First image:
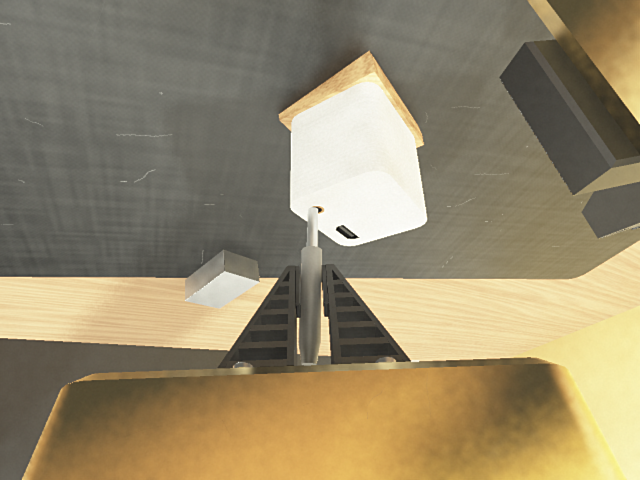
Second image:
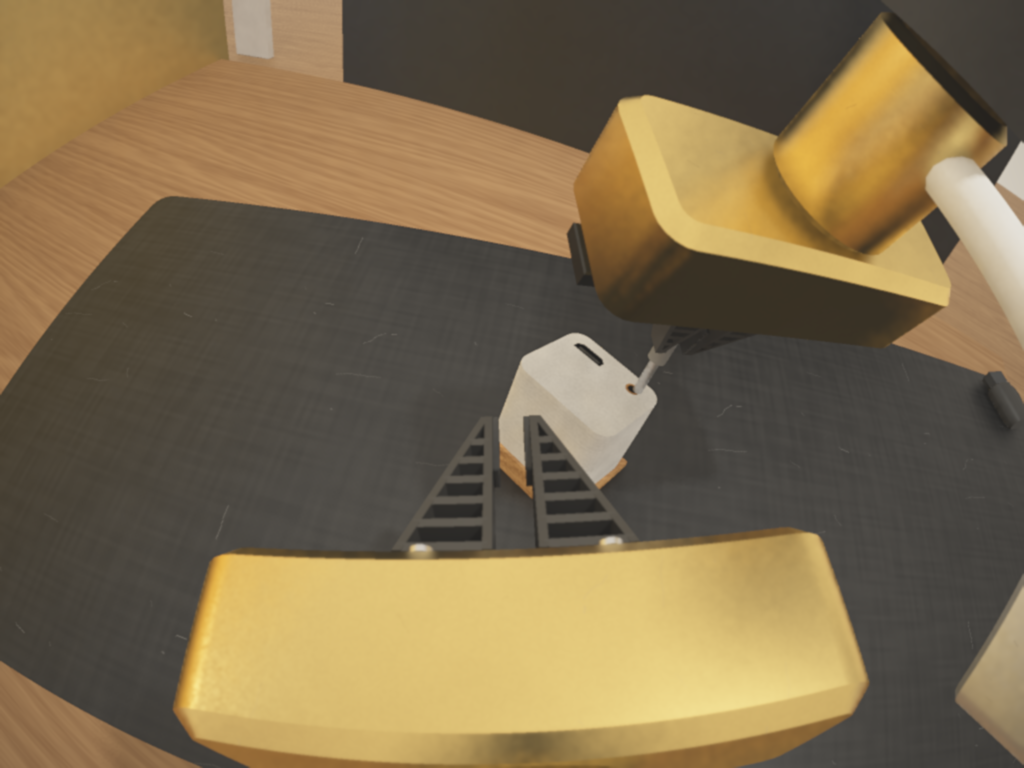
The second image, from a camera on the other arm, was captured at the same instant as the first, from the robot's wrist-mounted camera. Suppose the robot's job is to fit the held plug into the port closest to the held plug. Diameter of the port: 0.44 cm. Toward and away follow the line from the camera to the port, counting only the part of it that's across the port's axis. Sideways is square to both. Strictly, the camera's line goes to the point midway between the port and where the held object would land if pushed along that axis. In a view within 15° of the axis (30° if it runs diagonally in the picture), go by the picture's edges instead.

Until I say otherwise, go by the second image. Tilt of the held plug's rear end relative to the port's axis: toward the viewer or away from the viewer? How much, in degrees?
Away, 1 degree
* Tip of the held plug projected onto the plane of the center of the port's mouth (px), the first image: [313, 208]
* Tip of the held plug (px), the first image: [313, 208]

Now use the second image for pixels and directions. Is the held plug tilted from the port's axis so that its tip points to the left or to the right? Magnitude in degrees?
Left, 2 degrees
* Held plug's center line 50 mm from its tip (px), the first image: [309, 336]

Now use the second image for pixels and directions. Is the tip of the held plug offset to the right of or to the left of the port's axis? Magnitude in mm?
Right, 1.9 mm

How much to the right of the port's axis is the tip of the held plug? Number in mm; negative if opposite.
1.9
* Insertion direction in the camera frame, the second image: [-0.26, 0.70, 0.67]
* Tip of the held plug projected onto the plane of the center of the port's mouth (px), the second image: [636, 391]
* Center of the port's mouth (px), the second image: [632, 389]
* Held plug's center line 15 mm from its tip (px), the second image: [653, 364]
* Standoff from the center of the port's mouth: 0.2 mm
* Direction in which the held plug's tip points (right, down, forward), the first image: [0.03, -0.89, 0.45]
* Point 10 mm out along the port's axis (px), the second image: [642, 371]
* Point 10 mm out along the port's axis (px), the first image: [317, 232]

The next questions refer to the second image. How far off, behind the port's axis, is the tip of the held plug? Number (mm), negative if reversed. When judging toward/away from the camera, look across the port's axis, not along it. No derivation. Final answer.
-0.1
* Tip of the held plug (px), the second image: [636, 391]
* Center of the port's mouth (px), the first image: [316, 210]
